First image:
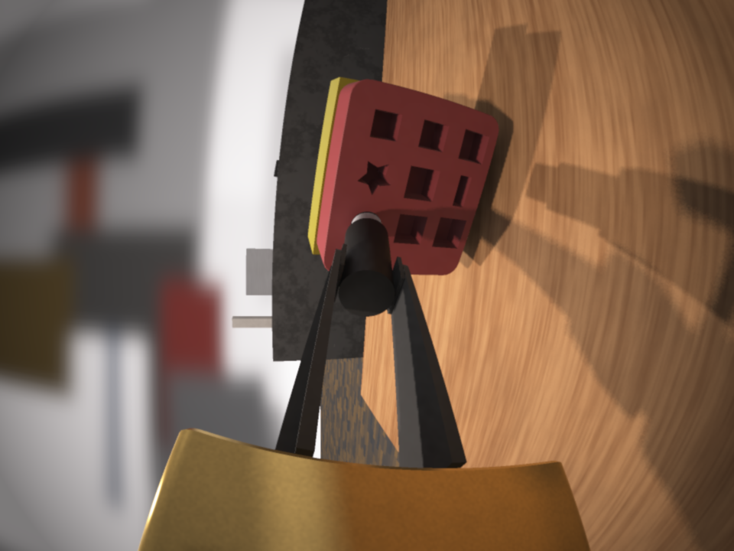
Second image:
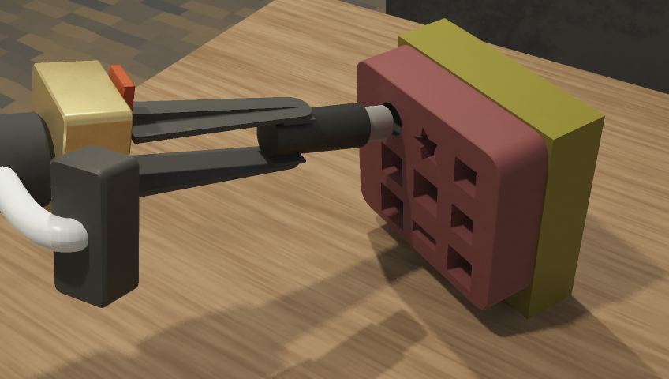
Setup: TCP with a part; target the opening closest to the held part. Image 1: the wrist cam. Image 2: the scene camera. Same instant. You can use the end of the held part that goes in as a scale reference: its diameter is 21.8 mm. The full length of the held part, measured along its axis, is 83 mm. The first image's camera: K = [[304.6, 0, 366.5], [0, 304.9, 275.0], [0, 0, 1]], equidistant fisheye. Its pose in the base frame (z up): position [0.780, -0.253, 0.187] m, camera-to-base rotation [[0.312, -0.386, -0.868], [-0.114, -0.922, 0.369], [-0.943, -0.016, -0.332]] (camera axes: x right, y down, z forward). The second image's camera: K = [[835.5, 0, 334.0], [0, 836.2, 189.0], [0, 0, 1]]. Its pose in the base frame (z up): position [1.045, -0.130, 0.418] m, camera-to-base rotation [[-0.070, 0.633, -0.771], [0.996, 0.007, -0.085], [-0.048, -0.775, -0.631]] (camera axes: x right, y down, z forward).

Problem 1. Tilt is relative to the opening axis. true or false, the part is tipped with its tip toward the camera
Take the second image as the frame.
false
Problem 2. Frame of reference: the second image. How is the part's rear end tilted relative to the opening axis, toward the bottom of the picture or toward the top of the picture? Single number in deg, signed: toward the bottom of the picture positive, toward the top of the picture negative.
-13
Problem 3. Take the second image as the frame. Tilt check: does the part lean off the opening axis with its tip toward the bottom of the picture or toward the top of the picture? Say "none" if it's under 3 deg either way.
down
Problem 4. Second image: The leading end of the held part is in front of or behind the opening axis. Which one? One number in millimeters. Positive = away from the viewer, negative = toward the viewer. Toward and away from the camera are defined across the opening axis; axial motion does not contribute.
-3.3
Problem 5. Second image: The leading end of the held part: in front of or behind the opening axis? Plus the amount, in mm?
3.3 mm in front
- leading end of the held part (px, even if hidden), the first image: (366, 226)
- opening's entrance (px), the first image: (365, 226)
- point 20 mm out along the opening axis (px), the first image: (373, 237)
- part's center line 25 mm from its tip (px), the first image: (366, 241)
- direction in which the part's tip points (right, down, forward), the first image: [0.00, -0.51, 0.86]
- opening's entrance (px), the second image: (391, 119)
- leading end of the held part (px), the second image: (383, 122)
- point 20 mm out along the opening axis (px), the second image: (365, 129)
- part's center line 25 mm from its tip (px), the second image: (350, 126)
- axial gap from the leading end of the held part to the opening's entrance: 7.7 mm
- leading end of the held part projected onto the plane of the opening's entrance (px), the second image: (393, 118)
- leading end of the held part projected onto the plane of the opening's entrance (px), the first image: (363, 222)
